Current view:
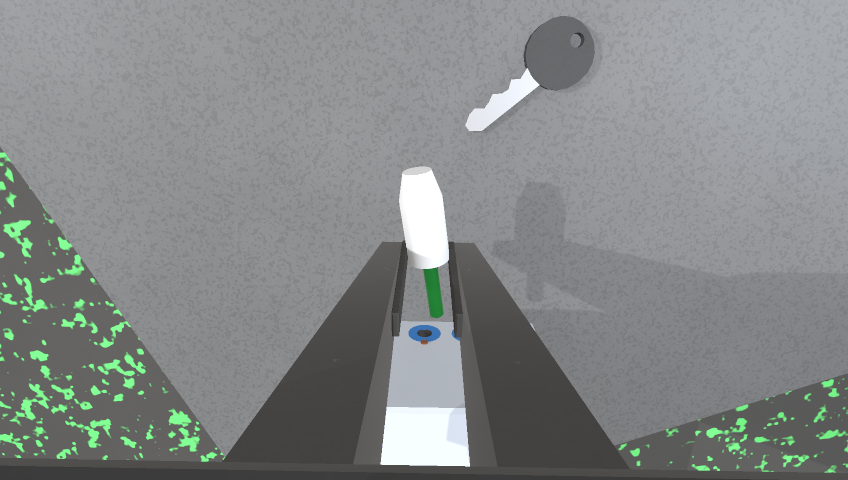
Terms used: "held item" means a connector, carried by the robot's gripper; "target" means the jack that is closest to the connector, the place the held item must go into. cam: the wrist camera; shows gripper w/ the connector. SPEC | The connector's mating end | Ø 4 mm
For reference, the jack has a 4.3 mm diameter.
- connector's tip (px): (437, 315)
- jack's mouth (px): (424, 333)
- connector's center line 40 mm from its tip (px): (417, 179)
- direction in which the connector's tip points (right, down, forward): [0.13, 0.90, 0.42]
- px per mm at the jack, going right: 3.5
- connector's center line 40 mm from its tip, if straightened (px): (440, 173)
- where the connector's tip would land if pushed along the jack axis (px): (436, 332)
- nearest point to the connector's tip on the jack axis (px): (424, 315)

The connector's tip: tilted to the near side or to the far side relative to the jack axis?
far side

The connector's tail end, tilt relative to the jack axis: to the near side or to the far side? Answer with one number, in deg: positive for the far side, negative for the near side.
-6

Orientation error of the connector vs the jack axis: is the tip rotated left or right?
right

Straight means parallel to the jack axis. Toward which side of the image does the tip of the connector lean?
Right

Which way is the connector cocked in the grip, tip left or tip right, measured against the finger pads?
right
